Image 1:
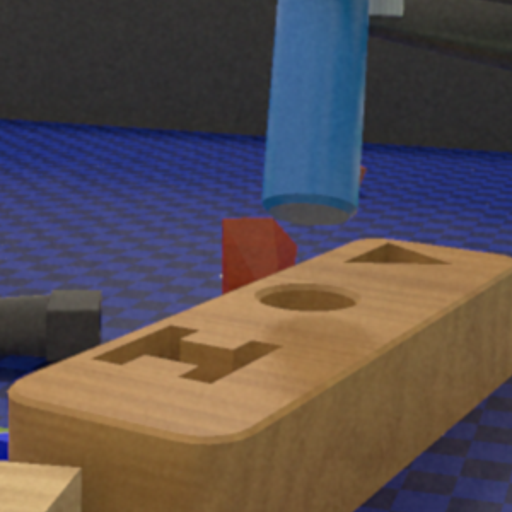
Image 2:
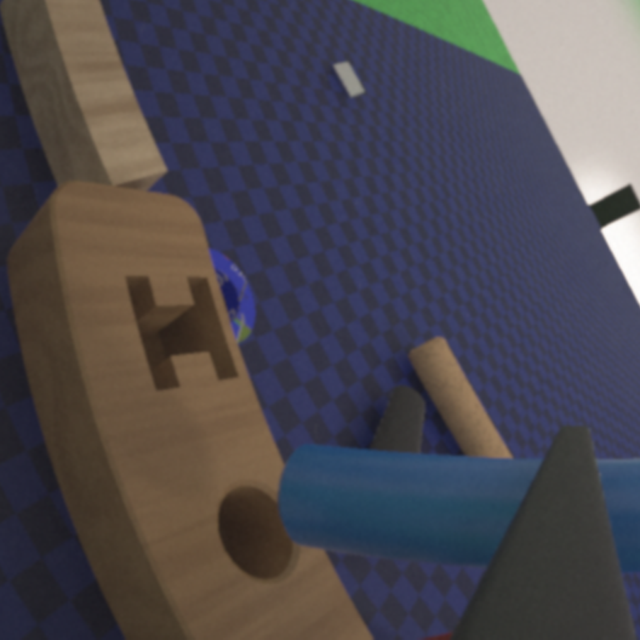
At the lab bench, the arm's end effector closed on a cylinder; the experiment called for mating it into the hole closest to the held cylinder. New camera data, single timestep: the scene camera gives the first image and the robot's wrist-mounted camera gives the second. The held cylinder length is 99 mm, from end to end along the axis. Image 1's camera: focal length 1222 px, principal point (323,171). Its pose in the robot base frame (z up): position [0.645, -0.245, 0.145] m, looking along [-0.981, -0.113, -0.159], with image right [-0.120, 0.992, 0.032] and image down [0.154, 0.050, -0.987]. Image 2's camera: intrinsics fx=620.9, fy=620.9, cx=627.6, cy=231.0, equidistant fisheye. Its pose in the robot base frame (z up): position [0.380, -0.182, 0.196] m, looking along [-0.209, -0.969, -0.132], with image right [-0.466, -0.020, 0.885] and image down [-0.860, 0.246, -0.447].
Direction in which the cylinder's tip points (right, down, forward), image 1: [-0.06, 0.95, -0.30]
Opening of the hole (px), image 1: (308,296)
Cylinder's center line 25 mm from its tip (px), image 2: (394,505)
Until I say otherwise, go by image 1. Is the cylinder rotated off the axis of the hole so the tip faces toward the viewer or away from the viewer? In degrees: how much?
27° toward
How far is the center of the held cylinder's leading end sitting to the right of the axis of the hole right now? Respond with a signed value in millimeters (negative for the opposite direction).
-0.4
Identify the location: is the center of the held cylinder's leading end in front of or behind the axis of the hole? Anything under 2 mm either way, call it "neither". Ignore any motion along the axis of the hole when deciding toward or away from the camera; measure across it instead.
In front
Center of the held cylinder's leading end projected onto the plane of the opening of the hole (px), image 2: (244,514)
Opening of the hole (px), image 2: (259,531)
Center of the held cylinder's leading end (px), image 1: (309,214)
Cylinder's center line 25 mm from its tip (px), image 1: (315,123)
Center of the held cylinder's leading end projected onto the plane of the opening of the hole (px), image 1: (306,302)
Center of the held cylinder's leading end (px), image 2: (300,494)
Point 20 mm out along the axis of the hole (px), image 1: (310,223)
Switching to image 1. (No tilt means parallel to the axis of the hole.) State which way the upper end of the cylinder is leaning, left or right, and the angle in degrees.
Right, 2 degrees
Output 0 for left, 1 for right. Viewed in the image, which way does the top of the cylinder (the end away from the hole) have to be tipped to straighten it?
0
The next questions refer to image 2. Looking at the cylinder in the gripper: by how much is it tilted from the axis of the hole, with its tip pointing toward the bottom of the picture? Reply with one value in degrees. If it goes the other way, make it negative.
-24
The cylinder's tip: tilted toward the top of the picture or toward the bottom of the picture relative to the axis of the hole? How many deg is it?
24° up
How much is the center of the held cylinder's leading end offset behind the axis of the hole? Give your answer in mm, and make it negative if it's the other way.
-2.8
